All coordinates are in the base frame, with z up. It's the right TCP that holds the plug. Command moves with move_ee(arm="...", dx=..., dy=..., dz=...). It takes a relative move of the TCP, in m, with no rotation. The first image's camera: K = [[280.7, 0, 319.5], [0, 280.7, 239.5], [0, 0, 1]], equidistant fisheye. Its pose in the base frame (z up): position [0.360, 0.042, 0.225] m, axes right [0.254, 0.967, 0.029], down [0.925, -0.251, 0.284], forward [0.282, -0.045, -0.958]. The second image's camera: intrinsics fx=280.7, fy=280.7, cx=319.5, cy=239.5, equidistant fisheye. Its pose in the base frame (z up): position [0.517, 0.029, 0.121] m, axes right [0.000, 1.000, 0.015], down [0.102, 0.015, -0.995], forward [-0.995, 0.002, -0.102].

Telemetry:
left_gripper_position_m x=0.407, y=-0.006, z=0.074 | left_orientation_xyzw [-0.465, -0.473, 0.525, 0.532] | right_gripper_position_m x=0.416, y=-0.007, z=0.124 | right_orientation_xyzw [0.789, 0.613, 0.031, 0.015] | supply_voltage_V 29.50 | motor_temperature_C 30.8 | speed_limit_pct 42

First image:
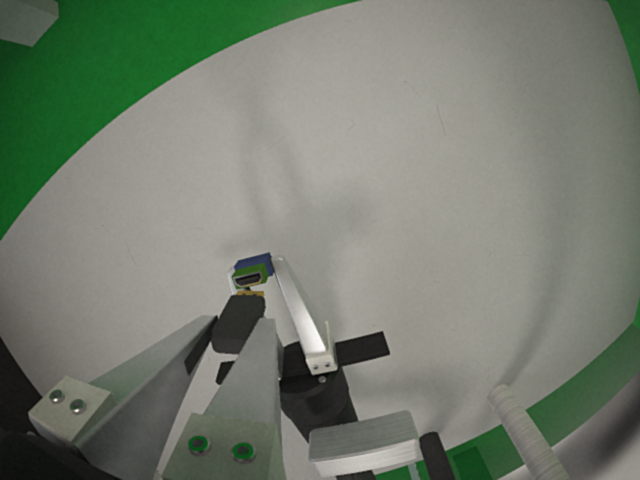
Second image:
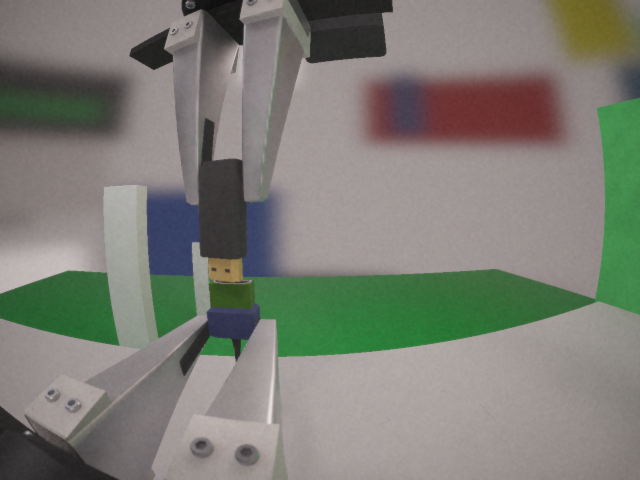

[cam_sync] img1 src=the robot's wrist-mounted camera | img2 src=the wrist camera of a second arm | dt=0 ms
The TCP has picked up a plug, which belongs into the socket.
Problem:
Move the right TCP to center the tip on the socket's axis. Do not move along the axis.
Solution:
move_ee(arm="right", dx=-0.007, dy=0.000, dz=0.000)
